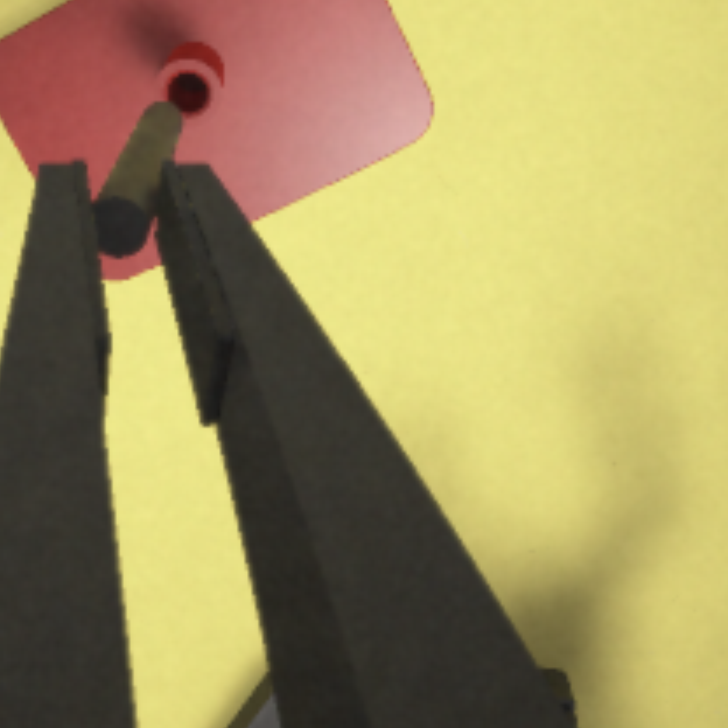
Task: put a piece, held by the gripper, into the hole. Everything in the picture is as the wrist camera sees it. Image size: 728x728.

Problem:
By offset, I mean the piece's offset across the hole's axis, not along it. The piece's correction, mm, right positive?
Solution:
3 mm

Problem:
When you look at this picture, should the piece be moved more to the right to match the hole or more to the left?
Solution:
right

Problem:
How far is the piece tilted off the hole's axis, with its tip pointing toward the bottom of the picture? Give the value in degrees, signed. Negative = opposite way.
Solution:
-1

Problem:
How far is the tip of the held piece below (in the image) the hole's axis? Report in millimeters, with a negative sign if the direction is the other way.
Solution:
+1

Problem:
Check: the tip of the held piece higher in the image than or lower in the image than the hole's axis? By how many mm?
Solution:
Lower, 1 mm

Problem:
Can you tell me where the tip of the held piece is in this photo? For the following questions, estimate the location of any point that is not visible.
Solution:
(162, 122)

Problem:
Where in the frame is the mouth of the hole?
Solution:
(187, 93)

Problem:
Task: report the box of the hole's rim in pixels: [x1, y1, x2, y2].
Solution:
[166, 73, 208, 114]

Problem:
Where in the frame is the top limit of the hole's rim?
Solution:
(188, 73)

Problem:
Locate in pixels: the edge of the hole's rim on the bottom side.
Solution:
(186, 114)

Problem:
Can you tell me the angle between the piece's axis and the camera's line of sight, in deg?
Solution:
14 degrees

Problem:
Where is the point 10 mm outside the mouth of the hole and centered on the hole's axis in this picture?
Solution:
(184, 102)

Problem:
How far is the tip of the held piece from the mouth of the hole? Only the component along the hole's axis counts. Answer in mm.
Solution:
Hard to tell from nearly end-on: about 18 to 38 mm. A side view would settle it.

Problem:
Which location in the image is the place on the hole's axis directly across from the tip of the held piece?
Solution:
(180, 116)

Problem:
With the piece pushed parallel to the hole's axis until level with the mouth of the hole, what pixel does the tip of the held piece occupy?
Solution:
(171, 98)

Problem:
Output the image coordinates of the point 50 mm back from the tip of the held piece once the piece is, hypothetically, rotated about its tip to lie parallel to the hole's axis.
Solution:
(128, 201)
